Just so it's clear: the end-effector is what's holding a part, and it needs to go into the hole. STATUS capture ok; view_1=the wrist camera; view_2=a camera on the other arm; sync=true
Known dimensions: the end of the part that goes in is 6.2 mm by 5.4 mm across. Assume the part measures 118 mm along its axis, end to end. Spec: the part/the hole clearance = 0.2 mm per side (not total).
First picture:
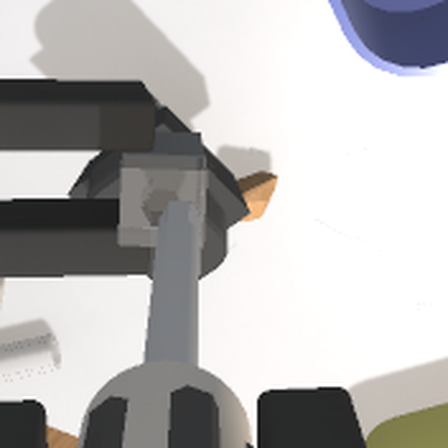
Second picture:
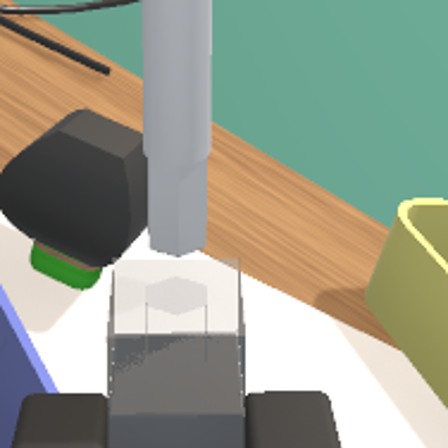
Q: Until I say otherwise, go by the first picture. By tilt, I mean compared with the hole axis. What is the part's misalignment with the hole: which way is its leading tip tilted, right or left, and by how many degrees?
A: Right, 3 degrees

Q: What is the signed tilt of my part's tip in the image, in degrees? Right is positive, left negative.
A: 3°

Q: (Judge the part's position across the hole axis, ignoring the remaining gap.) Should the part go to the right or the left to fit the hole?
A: It should go to the left.

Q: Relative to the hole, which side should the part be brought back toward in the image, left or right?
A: Left
